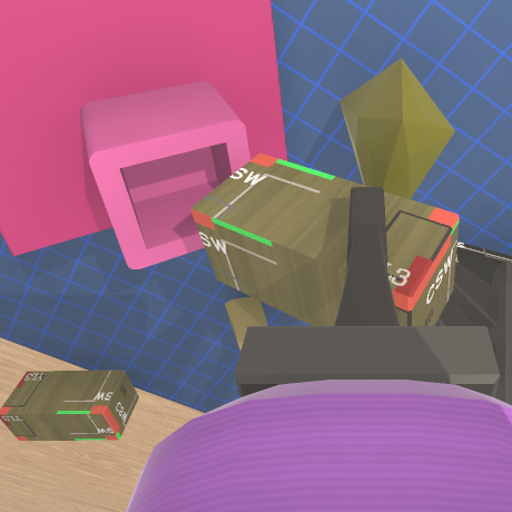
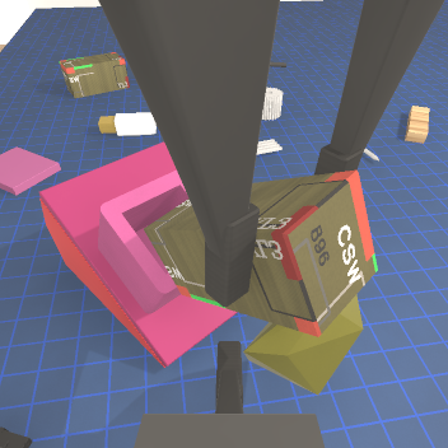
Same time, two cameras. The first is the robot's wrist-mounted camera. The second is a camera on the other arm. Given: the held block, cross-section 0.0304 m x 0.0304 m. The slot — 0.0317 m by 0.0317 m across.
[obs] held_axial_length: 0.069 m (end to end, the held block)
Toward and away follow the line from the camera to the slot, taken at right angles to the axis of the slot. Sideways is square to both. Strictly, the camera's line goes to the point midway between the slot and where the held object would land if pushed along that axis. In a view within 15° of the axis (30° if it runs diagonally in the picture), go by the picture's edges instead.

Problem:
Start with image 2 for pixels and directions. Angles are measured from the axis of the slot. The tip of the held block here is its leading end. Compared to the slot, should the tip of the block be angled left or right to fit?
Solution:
Right.

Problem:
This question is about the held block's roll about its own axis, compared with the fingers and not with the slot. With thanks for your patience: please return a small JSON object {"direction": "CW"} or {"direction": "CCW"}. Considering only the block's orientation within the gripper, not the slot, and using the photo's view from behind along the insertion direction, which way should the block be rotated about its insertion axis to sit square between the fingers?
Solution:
{"direction": "CW"}

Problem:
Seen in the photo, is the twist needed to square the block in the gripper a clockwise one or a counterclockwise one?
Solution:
It's a clockwise twist.

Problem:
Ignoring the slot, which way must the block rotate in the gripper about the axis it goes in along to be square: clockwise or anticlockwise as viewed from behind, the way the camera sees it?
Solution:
clockwise

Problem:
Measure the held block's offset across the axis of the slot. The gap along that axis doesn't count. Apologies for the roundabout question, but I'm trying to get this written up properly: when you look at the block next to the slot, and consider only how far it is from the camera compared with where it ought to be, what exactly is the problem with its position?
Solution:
It's too close to the camera

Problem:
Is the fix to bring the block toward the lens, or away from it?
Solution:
Away from the lens, 9.0 mm.

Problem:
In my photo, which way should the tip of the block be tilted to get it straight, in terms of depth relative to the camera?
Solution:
Toward the camera

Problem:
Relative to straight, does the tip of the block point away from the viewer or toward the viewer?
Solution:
away

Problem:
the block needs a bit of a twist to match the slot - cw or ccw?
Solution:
cw

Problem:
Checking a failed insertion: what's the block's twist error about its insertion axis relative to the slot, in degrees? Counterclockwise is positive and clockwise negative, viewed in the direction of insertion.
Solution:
5°

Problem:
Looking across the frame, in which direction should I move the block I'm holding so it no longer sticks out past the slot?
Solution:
To the left.
